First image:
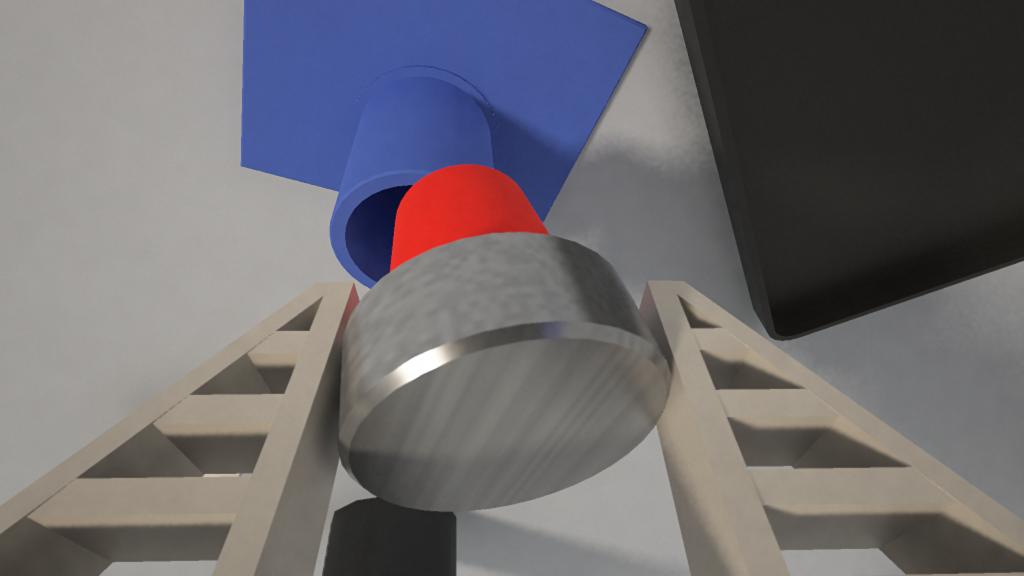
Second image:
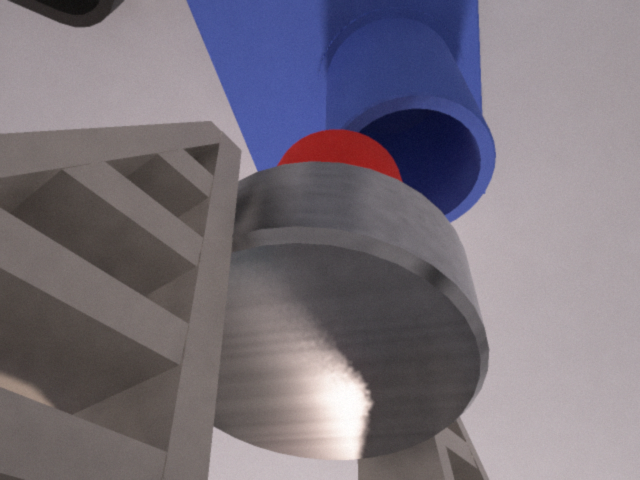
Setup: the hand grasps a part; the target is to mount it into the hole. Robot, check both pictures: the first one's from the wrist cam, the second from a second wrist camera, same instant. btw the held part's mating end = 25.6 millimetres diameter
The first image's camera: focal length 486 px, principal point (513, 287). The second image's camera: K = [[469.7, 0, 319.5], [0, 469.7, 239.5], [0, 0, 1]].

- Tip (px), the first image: (464, 224)
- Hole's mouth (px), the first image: (417, 244)
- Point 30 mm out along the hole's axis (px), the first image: (406, 380)
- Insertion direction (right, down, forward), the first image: [-0.09, -0.70, 0.71]
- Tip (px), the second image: (337, 189)
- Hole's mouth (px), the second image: (408, 173)
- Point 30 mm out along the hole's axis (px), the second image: (435, 296)
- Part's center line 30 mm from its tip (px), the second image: (320, 313)
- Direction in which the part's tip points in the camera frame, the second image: [0.10, -0.59, 0.81]
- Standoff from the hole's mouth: 7 mm
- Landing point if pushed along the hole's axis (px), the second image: (337, 165)
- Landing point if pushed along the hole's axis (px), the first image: (463, 198)
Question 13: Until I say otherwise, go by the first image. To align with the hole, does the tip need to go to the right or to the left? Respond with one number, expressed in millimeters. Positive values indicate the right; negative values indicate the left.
-8
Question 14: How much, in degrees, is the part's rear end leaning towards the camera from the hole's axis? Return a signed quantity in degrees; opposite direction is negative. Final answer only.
1
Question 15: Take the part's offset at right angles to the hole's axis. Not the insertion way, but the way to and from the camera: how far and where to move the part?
11 mm farther from the camera
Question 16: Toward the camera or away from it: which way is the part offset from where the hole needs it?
Toward
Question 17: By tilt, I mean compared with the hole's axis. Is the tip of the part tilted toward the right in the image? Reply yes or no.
no
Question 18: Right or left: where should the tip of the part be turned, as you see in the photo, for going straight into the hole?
right
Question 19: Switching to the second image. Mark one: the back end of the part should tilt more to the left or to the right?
right
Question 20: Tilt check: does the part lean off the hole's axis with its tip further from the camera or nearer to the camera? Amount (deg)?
Further, 7°
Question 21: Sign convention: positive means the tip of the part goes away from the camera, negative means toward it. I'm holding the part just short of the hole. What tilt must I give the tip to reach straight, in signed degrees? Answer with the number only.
-7
